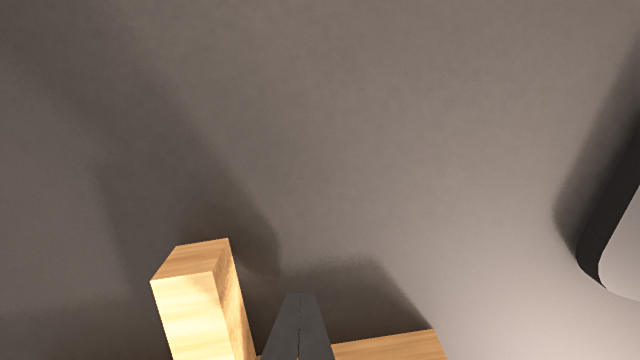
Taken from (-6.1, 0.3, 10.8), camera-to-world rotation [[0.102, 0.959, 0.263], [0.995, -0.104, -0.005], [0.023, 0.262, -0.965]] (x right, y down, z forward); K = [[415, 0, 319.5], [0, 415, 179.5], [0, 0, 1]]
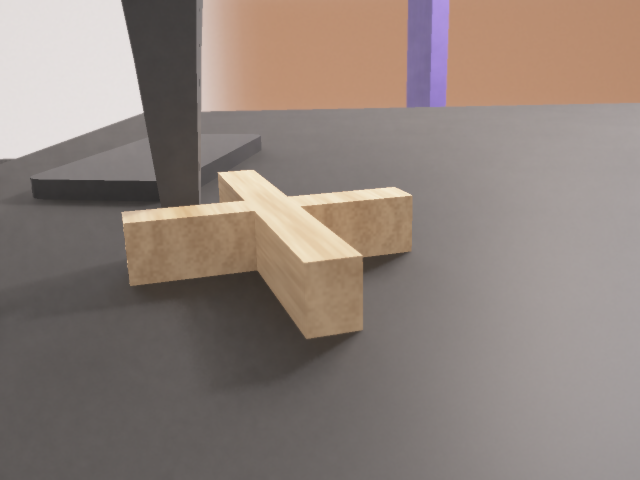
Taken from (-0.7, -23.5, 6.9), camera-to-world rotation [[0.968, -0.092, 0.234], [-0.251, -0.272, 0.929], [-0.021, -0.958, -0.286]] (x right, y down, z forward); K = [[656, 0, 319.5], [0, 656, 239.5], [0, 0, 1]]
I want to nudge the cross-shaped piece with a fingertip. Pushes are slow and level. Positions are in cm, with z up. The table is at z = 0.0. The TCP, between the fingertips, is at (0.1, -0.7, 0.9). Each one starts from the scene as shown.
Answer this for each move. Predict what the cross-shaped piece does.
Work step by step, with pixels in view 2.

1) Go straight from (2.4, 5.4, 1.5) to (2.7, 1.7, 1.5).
Center of mass: (273, 232)
Path: (225, 172) to (243, 189)
Looking along the push, its line passes 0.1 cm left of the center of mass.
That leaves almost no lever to turn it.
Answer: It slides along with almost no turn.

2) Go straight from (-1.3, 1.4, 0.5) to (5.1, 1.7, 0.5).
Center of mass: (273, 232)
Path: (142, 223) to (304, 207)
Looking along the push, its line passes 4.6 cm left of the center of mass.
Pushing on the left turns it clockwise.
Answer: It slides, and turns clockwise by about 30° (seen from above).

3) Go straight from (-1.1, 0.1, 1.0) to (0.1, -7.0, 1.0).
Center of mass: (273, 232)
Path: (146, 220) to (194, 282)
Looking along the push, its line passes 3.5 cm right of the center of mass.
Pushing on the right turns it counterclockwise.
Answer: It slides, and turns counterclockwise by about 45° (seen from above).
